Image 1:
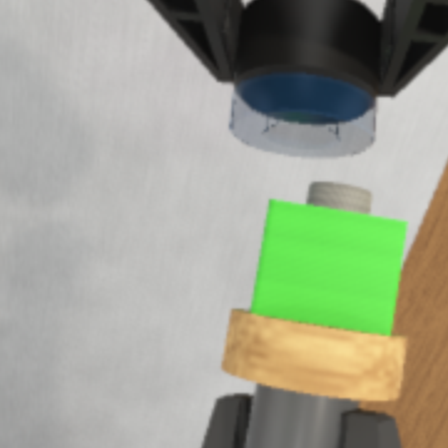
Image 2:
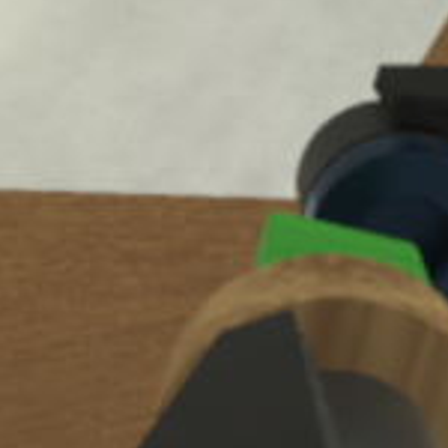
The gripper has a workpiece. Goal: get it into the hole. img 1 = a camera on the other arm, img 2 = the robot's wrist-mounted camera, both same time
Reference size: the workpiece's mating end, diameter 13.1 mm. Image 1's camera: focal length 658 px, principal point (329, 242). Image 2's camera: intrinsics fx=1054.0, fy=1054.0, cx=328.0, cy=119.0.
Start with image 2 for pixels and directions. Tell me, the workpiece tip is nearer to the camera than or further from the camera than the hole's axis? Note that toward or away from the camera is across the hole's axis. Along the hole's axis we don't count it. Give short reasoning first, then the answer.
Image 2: tip at (316, 305), hole at (405, 243)
Image 1: tip at (341, 188), hole at (301, 137)
Let g be the gap along the axis, d the offset away from image 2's camera, and s the offset to the right in image 2
s ≈ -13.9 mm
In image 2 it looks 3.5 mm out along the axis: 0.47 g + 0.88 d + 0.09 s = 3.5
In image 1 it looks 9.5 mm out along the axis: 0.95 g - 0.16 d - 0.26 s = 9.5
Solving: g = 6.5 mm, d = 1.9 mm
So: Further
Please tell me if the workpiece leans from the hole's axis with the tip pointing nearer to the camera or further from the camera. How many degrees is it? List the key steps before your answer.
If it were straight, the workpiece would be seen about 30° from end-on
It's seen about 24° from end-on
Its rear end leans 30 - 24 = 6° nearer to the camera, so its tip points further from the camera
So: Further, 6°
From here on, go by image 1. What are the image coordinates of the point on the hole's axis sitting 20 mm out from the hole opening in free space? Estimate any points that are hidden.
(293, 242)
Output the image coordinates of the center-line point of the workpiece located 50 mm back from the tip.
(300, 436)
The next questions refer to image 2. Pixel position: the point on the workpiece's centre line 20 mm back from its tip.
(322, 376)
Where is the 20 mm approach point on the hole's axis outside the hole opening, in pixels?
(433, 317)
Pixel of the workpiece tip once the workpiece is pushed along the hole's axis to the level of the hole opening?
(312, 282)
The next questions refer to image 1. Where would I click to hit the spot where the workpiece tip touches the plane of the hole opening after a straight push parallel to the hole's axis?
(343, 158)
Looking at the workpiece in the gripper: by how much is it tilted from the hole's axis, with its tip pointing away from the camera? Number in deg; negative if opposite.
-4
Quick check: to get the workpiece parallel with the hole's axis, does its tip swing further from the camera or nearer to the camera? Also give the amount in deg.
Further, 4°
